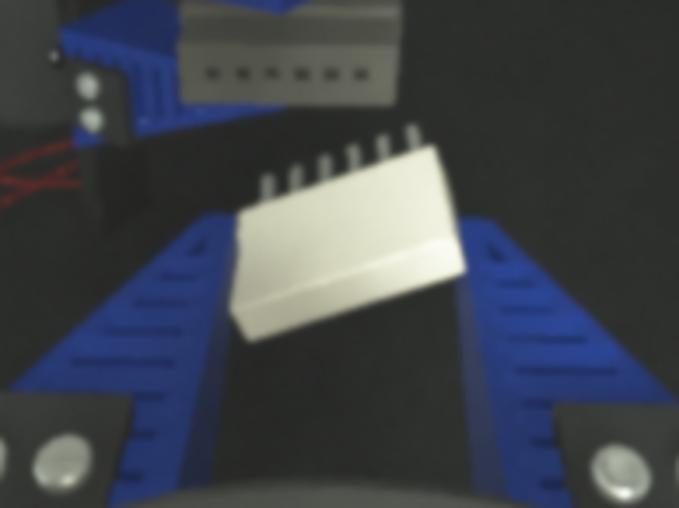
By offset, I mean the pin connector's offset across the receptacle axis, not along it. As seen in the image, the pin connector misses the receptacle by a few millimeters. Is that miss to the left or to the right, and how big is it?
To the right, 9.4 mm

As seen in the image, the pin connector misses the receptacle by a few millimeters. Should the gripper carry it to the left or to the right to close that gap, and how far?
To the left, 9.4 mm

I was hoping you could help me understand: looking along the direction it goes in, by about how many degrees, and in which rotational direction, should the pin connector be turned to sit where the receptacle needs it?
22° clockwise

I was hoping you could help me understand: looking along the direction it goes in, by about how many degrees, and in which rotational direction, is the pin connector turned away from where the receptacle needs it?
22° counterclockwise

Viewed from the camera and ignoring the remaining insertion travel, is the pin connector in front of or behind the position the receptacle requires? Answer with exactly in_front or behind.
behind

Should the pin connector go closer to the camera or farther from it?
Closer

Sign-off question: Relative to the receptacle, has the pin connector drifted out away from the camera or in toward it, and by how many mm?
Out away from the camera, 9.1 mm

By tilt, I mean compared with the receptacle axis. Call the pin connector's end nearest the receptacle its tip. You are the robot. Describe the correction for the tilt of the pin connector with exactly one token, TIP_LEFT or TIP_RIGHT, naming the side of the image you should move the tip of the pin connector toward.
TIP_RIGHT

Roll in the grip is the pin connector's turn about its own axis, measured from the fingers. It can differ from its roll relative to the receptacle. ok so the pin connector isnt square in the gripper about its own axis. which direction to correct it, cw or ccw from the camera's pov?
cw
